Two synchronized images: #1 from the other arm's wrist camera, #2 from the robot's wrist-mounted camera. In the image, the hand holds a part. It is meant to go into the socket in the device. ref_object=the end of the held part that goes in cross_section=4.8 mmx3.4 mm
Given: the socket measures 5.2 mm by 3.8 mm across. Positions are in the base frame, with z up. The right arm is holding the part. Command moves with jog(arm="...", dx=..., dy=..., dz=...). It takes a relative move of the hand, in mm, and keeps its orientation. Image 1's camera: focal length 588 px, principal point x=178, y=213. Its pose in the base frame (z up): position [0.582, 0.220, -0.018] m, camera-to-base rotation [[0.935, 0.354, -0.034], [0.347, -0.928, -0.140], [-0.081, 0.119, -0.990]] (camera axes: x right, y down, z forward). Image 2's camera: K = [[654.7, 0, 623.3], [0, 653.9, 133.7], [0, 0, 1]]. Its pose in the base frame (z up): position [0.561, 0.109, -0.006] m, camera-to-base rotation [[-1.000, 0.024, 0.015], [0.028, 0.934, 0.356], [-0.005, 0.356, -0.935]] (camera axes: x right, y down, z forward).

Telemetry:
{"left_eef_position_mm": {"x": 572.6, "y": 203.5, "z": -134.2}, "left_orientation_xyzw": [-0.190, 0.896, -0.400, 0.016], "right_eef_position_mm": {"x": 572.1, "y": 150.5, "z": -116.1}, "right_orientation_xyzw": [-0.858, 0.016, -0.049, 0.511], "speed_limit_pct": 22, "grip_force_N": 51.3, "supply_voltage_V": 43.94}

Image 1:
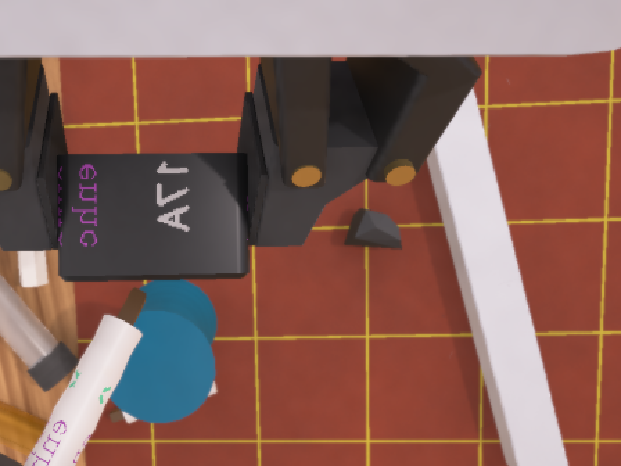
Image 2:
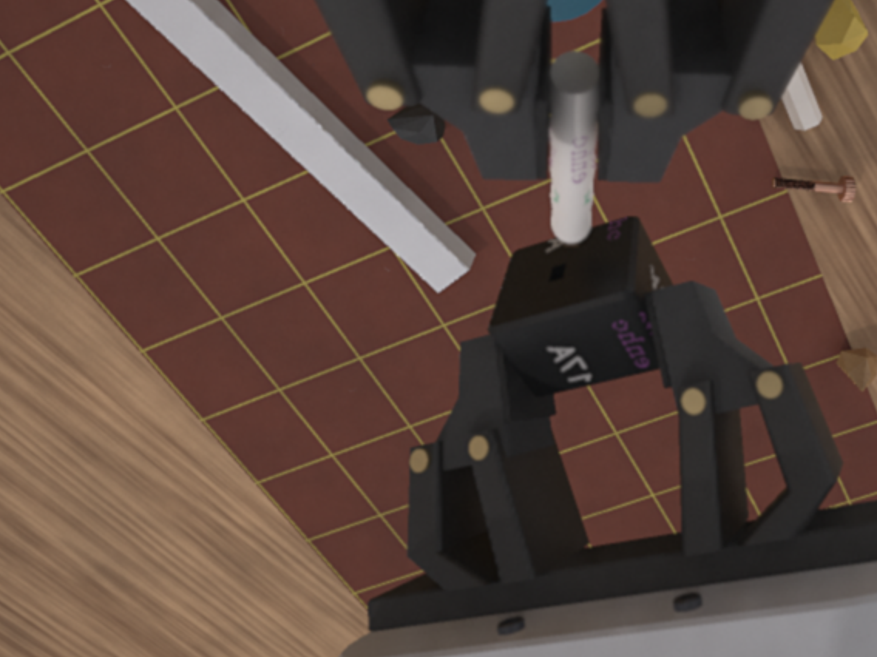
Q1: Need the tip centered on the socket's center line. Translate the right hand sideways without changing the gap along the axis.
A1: jog(arm="right", dx=4.6, dy=2.5, dz=4.4)
